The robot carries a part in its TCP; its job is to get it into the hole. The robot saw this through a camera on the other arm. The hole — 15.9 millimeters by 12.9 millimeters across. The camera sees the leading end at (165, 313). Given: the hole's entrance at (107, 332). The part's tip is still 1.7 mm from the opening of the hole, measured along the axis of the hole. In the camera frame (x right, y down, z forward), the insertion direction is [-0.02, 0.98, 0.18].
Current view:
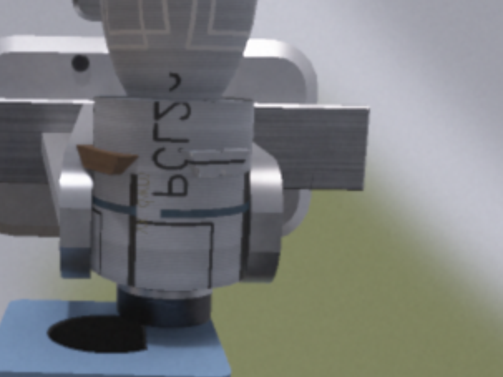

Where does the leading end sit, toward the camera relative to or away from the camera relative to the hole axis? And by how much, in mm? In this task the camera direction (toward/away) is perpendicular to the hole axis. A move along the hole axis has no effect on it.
away, 4.6 mm
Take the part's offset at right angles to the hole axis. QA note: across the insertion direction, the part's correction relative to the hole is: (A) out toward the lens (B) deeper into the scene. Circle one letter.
A
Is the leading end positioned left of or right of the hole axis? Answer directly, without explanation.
right
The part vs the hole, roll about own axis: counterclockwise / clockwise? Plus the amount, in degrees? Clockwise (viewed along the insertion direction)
counterclockwise, 26°
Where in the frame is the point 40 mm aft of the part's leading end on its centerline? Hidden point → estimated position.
(175, 23)
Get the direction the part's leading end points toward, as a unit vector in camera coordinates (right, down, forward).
[-0.02, 0.98, 0.18]
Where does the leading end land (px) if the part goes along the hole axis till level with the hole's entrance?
(164, 324)
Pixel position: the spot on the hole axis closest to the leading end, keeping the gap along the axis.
(107, 321)
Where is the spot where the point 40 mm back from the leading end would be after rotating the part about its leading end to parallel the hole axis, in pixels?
(175, 23)
